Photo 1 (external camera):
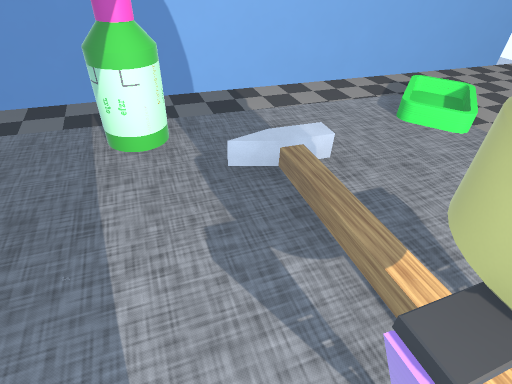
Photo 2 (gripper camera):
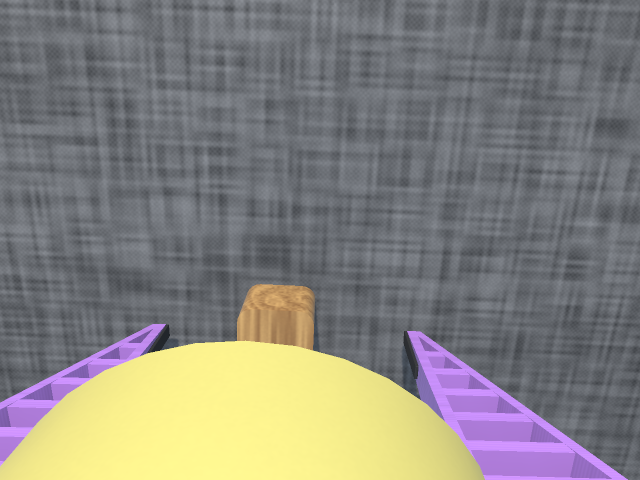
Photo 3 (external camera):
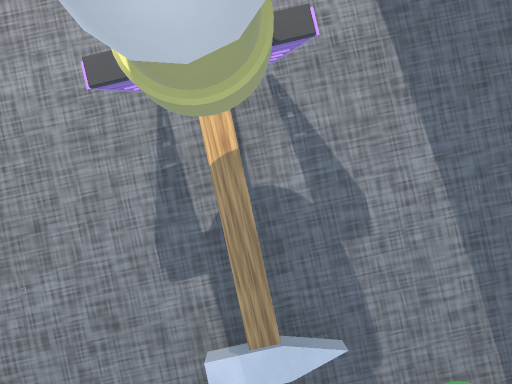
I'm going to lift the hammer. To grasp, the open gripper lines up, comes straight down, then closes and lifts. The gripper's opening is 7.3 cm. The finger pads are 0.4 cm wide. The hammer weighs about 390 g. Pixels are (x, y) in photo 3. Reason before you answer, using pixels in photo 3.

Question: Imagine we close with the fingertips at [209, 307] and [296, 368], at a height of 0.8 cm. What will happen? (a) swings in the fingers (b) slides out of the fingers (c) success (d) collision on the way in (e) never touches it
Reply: Way in: a finger hits the hammer at [298, 377].
Answer: d
